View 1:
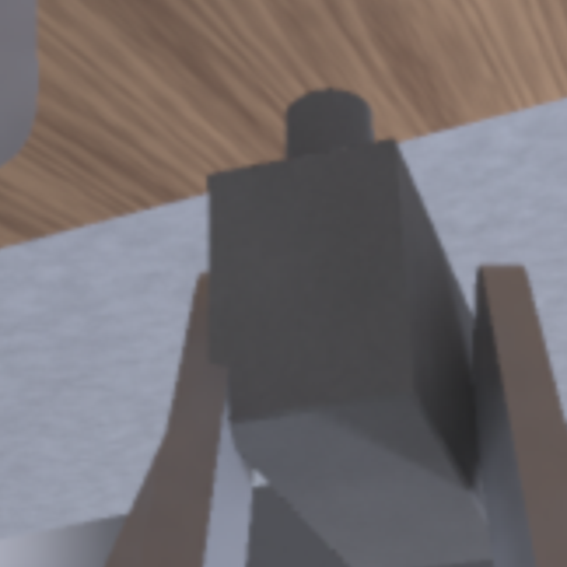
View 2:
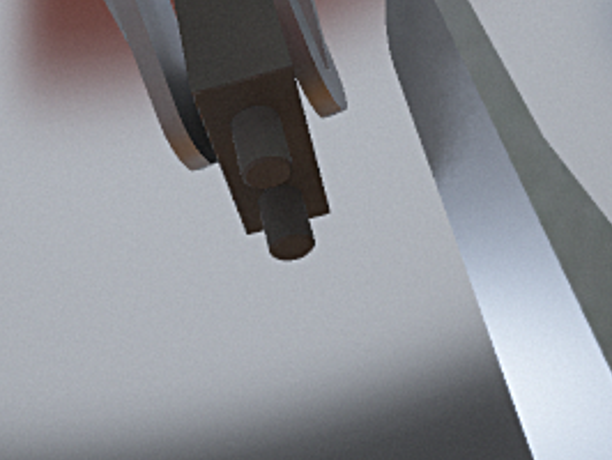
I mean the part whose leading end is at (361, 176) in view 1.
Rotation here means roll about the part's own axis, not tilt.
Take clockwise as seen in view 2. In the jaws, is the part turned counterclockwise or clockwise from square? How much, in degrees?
clockwise, 14 degrees
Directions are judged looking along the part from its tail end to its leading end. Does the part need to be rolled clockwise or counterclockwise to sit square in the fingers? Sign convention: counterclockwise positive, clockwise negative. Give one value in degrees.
-14
